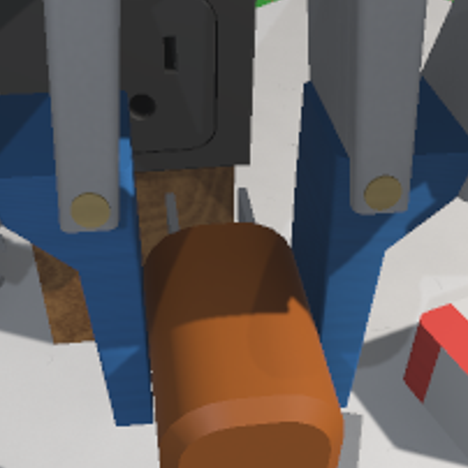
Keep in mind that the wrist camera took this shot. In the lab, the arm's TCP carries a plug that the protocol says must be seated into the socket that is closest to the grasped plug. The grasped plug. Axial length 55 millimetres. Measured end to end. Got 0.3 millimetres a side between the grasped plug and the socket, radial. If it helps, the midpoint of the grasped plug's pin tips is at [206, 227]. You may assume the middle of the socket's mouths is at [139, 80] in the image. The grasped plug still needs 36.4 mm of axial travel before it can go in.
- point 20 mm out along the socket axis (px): [145, 132]
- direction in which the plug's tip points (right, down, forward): [-0.13, -0.72, 0.68]
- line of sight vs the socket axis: 27°
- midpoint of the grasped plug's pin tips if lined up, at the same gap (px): [151, 183]
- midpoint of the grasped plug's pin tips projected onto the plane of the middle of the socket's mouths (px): [186, 123]
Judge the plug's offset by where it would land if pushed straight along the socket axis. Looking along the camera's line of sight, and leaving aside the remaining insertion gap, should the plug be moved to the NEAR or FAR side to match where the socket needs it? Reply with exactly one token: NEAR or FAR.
NEAR
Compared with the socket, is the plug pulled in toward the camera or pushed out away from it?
Pushed out
